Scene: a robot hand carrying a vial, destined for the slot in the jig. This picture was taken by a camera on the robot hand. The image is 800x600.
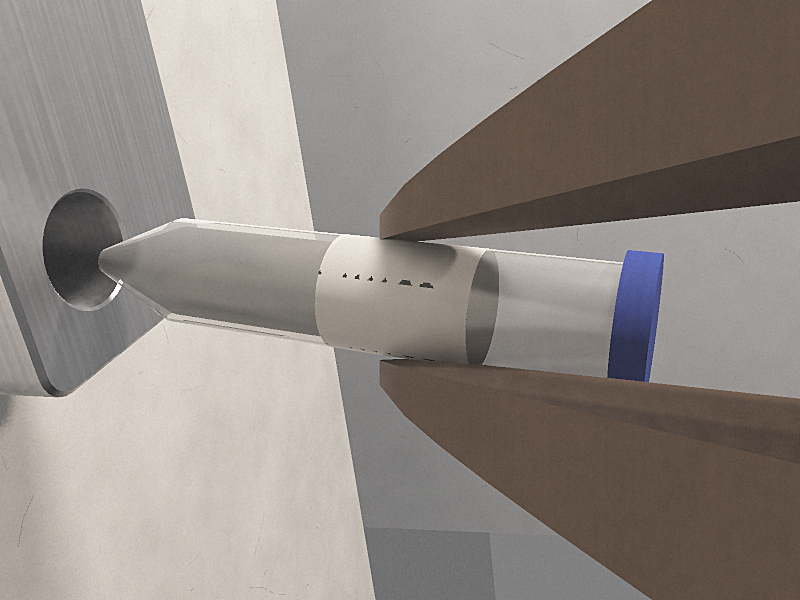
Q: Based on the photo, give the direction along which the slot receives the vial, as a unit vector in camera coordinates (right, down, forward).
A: [-0.95, 0.00, 0.31]
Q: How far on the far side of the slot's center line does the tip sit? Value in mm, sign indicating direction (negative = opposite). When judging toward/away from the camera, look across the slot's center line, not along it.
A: 3.6
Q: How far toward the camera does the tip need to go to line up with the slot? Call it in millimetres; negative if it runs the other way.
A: 3.6
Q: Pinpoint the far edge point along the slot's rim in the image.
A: (126,249)
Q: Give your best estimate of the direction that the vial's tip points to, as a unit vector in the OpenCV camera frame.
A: [-0.93, -0.12, 0.35]
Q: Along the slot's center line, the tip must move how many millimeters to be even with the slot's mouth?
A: 2.0 mm
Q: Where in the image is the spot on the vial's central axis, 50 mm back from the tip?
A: (299,285)
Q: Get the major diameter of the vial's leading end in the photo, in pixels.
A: 25 px
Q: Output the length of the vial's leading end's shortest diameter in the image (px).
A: 18 px
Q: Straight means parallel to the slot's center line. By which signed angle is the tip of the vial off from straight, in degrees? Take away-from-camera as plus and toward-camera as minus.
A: +3°
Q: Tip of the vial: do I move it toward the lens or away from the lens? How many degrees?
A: Toward the lens, 3°
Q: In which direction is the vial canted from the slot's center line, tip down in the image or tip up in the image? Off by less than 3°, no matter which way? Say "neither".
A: up
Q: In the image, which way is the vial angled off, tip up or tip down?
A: Tip up
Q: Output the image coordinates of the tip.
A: (107,260)
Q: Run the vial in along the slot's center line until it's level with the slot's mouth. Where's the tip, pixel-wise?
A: (99,260)
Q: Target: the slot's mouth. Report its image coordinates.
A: (88,250)
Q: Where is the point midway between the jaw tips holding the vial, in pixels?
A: (396,300)
